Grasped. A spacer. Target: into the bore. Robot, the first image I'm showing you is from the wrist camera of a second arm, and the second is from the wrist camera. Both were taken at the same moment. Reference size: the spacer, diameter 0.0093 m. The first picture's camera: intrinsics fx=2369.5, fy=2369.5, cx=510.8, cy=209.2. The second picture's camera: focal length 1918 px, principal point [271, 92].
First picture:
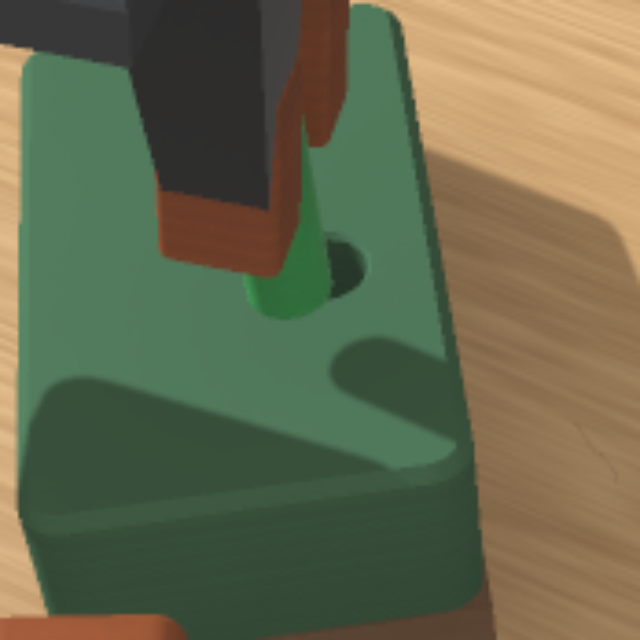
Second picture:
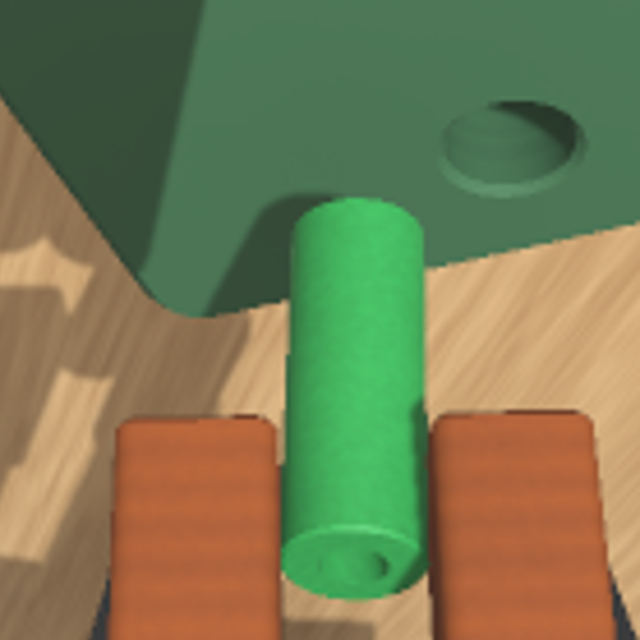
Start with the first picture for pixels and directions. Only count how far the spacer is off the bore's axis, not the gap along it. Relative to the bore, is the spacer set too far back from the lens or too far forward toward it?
Too far forward toward the lens, 10.6 mm.
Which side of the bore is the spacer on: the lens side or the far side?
the lens side
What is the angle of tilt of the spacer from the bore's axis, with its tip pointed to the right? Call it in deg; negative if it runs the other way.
+2
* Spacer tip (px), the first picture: [289, 287]
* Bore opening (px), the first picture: [324, 265]
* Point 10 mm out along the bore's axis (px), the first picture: [315, 202]
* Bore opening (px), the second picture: [510, 150]
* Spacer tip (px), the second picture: [357, 240]
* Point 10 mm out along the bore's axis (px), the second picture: [523, 261]
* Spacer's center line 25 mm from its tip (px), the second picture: [353, 563]
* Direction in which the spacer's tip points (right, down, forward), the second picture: [0.04, -0.74, 0.67]
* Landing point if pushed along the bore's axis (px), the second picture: [354, 152]
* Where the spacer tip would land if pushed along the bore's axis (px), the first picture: [297, 337]
